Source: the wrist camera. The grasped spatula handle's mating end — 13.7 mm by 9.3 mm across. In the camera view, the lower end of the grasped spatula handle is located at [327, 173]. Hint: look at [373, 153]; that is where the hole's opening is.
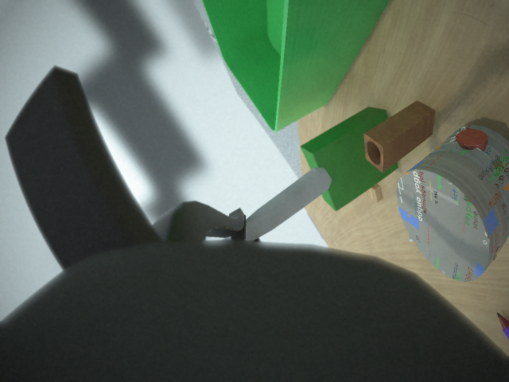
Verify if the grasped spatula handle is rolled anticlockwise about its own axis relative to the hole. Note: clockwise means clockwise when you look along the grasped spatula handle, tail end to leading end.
yes
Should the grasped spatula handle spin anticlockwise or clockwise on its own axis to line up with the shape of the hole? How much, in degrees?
26° clockwise
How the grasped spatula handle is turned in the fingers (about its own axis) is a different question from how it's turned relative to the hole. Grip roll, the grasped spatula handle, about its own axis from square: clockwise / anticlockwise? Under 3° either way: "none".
clockwise
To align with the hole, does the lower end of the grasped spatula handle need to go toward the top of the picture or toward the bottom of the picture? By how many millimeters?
4.2 mm down
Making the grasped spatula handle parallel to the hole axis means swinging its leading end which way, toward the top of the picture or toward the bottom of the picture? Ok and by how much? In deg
5° down
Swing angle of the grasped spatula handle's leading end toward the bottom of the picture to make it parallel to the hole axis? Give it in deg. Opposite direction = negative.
5
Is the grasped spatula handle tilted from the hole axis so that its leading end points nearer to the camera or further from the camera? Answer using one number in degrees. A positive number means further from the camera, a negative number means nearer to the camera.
-7
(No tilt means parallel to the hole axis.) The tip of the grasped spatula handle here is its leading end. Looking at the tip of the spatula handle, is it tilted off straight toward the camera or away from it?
Toward
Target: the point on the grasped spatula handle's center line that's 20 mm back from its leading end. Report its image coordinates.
[295, 197]
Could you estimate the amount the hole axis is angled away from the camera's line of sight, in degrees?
61
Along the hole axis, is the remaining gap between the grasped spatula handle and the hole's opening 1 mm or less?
no
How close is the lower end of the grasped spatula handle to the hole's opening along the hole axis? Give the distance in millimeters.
29.2 mm
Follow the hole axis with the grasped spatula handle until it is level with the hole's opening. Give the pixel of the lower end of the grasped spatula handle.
[369, 146]
